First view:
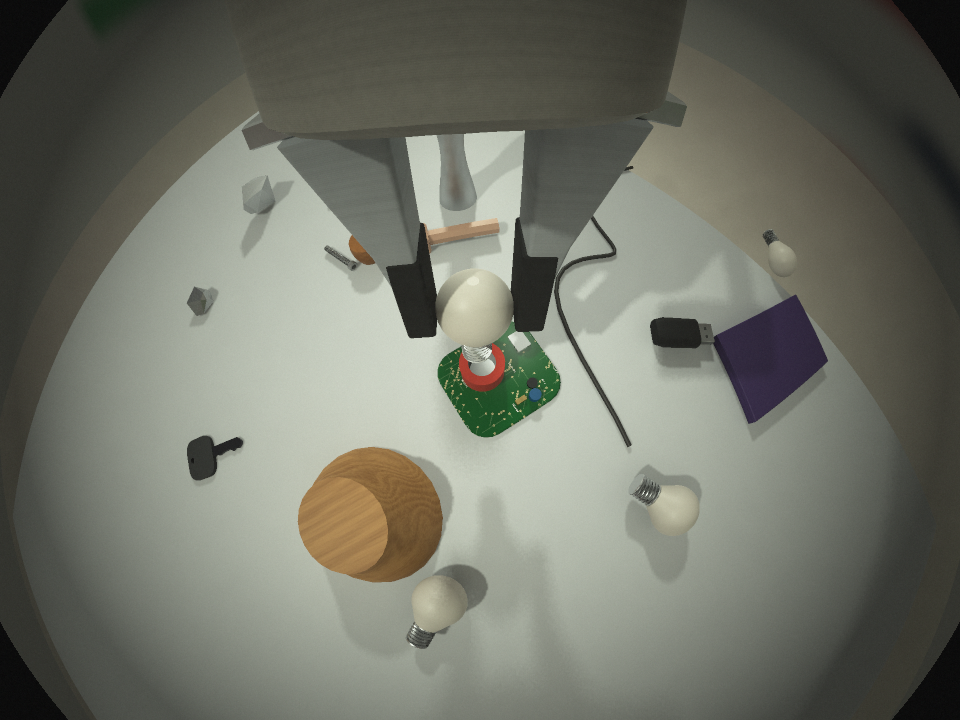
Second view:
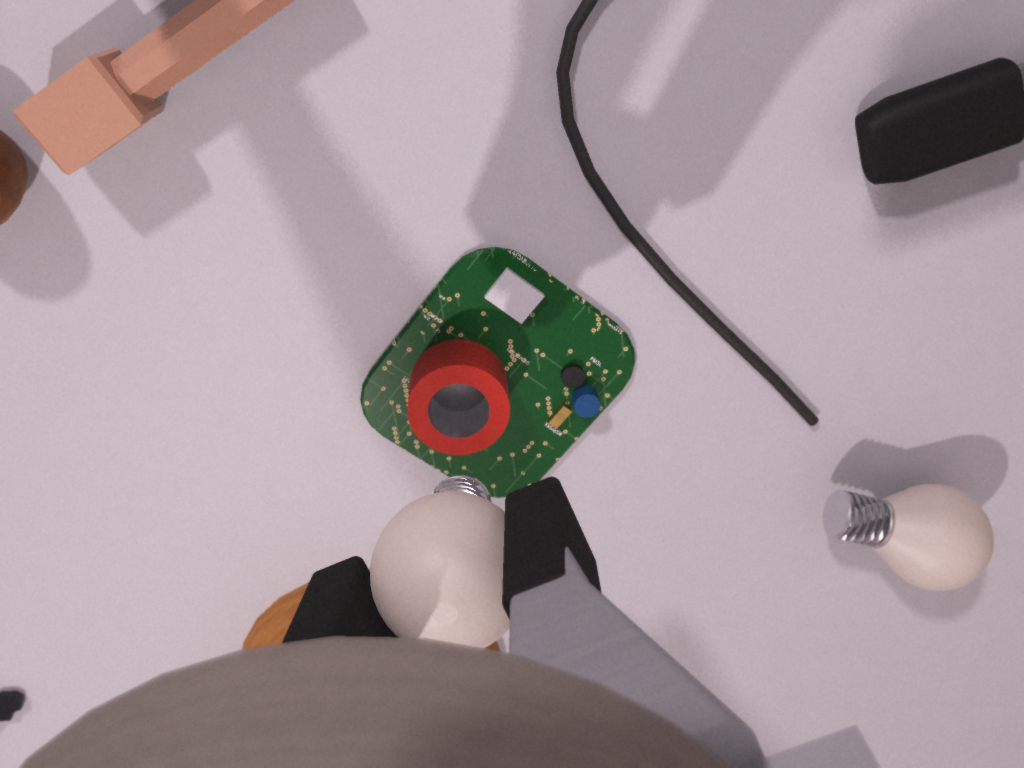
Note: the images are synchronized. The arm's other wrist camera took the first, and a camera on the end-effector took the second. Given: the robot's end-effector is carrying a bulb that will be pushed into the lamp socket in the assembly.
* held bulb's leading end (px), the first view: (476, 350)
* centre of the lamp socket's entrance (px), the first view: (481, 362)
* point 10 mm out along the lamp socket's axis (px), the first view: (481, 355)
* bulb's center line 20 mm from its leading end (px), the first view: (475, 320)
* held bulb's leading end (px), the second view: (461, 502)
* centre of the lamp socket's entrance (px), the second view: (458, 411)
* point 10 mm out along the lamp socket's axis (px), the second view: (458, 434)
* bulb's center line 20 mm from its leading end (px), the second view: (454, 551)
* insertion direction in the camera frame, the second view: [-0.06, -0.45, 0.89]
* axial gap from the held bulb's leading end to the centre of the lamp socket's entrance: 28 mm
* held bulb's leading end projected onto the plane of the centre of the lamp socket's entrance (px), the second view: (461, 429)
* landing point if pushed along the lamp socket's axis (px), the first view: (479, 371)

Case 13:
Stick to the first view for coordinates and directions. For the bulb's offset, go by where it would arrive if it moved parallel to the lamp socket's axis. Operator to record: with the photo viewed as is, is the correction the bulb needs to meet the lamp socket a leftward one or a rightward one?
Rightward

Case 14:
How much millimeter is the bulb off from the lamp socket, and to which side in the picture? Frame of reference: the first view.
2 mm to the left

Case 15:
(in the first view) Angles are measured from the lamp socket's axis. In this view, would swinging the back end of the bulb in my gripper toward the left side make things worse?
No

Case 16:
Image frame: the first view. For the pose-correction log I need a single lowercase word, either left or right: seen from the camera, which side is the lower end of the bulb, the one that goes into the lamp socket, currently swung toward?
left

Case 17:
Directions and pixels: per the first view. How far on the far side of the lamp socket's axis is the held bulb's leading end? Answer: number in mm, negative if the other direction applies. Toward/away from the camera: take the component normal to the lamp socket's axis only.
-4

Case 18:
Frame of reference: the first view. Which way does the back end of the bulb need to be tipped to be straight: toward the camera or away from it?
The back end needs to be tipped toward the camera.

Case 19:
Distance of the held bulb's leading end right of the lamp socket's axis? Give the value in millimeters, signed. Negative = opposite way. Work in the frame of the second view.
0

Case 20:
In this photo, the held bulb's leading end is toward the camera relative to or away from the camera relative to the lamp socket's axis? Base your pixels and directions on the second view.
away

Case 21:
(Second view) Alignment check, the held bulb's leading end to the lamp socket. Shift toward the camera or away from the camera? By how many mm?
4 mm toward
